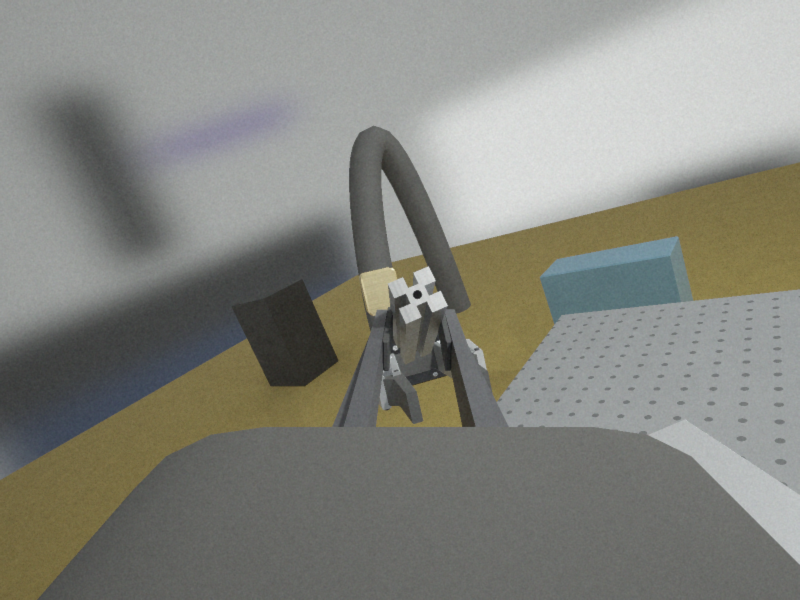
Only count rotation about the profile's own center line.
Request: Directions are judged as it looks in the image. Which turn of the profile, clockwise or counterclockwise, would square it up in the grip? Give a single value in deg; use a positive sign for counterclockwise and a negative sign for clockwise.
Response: -24
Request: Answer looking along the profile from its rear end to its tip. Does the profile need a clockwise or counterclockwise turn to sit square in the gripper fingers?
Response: Clockwise
